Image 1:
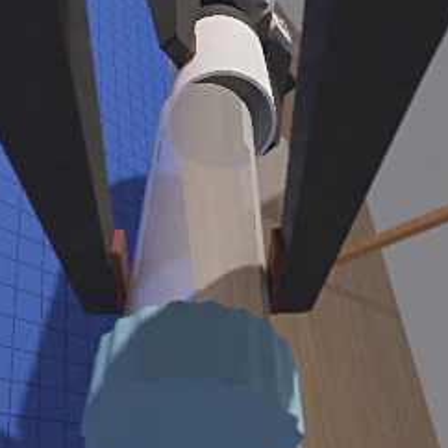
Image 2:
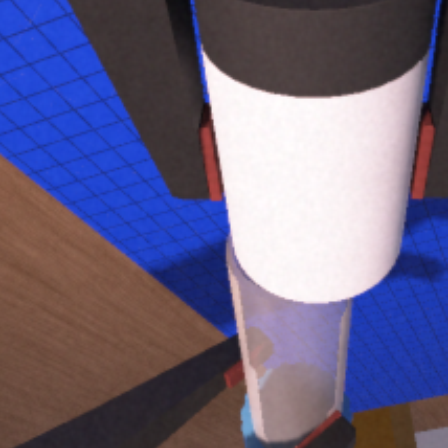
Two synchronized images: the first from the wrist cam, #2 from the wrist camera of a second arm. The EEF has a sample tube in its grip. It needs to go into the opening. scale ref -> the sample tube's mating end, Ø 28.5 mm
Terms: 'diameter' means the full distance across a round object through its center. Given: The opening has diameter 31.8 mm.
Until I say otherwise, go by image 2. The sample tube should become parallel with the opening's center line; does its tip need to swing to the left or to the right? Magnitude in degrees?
Left, 0.9 degrees

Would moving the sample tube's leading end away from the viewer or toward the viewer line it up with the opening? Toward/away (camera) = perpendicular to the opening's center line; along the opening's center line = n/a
Toward

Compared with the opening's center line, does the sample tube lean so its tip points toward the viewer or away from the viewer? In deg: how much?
Toward, 1.2 degrees

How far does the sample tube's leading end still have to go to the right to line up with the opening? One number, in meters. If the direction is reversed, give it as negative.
0.0054

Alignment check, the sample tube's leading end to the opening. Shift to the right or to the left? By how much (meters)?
Right, 0.0054 m
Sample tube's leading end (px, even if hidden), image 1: (204, 128)
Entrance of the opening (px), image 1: (221, 124)
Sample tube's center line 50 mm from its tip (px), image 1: (200, 232)
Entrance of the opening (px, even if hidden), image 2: (317, 230)
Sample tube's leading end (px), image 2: (291, 242)
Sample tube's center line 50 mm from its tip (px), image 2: (294, 354)
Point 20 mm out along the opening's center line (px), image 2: (317, 287)
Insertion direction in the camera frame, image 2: [-0.01, -0.71, -0.70]
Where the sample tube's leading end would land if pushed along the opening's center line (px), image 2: (290, 222)
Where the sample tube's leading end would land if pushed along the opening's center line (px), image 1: (204, 117)
